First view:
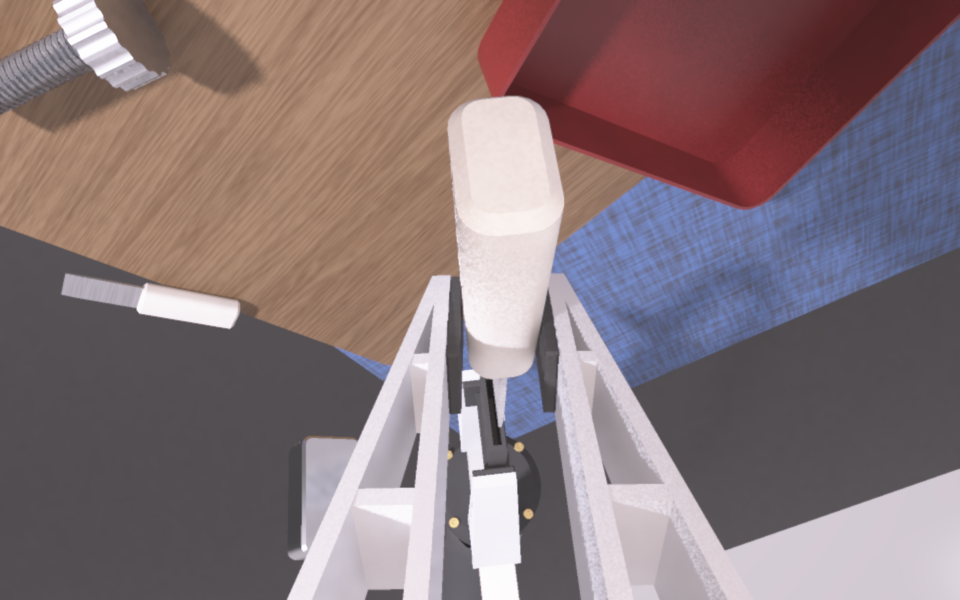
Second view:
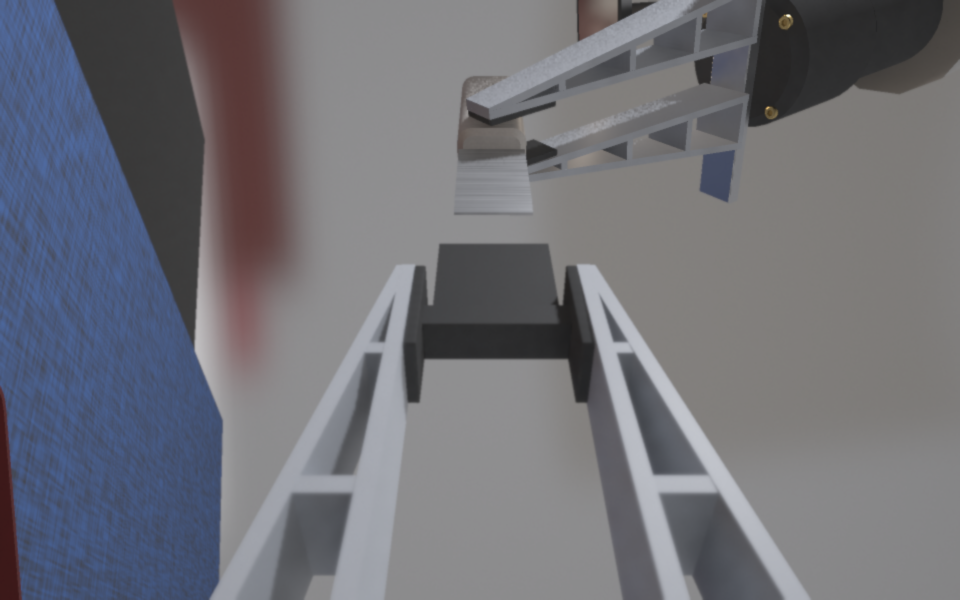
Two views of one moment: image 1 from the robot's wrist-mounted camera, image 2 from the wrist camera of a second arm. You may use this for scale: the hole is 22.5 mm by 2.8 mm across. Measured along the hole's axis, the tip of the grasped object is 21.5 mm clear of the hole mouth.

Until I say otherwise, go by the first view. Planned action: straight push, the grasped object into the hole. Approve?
Yes. It's lined up and straight, so slide it straight in.
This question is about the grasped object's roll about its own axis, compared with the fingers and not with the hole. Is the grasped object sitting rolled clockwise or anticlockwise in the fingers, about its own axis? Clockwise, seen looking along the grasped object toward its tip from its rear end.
Anticlockwise
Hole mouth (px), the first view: [493, 409]
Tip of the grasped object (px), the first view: [495, 390]
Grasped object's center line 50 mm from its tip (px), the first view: [498, 322]
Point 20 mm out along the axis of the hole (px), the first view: [494, 390]
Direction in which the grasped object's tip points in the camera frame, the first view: [0.01, 0.42, 0.91]
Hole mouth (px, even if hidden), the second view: [493, 253]
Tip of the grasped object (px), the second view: [493, 213]
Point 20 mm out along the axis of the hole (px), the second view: [492, 215]
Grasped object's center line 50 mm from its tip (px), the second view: [491, 144]
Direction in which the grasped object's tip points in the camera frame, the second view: [0.00, 0.57, -0.82]
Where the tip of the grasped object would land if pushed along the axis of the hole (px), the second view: [495, 254]
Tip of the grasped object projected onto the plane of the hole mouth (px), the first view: [494, 410]
